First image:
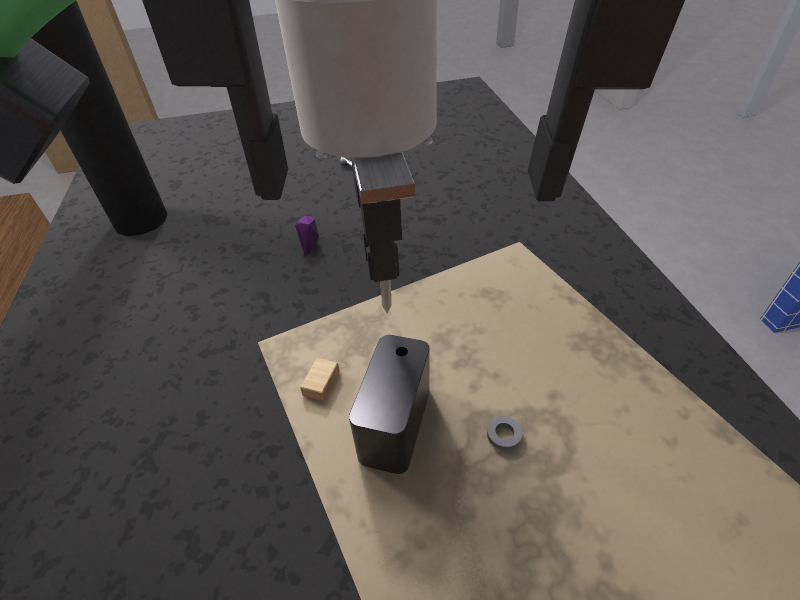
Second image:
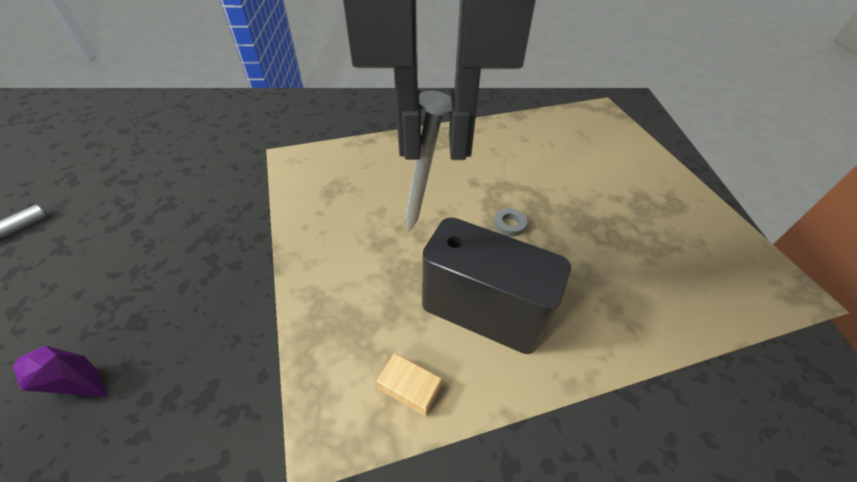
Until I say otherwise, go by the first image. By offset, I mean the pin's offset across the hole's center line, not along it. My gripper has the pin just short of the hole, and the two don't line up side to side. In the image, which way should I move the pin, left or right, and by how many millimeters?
Right, 6.8 mm
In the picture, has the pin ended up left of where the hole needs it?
Yes
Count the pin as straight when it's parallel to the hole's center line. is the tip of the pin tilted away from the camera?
yes
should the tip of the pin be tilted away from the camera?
no
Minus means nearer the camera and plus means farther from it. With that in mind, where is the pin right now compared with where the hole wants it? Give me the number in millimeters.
+20.3 mm
